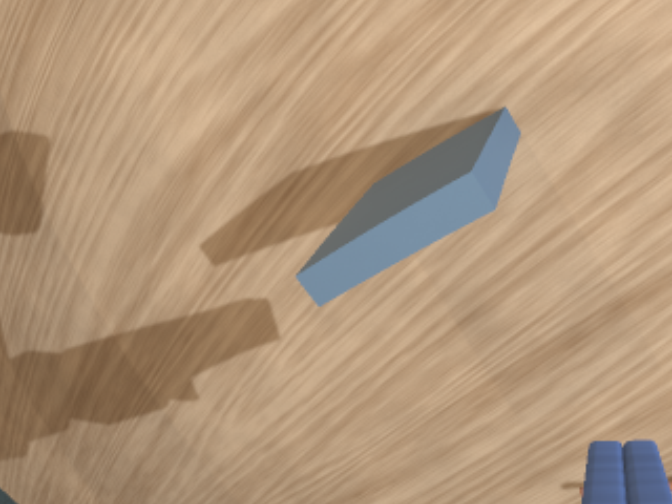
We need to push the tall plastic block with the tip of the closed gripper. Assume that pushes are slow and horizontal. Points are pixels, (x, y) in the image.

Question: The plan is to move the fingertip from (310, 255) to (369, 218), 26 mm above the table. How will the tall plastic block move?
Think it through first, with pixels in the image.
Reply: In the image, it goes mostly right.
The center of mass is at (420, 193). Projected to the push's height, it's at (429, 179).
The push's line passes through the center of mass.
Pushing right, through the center of mass, slides it with almost no turn.
Answer: It slides along with almost no turn.
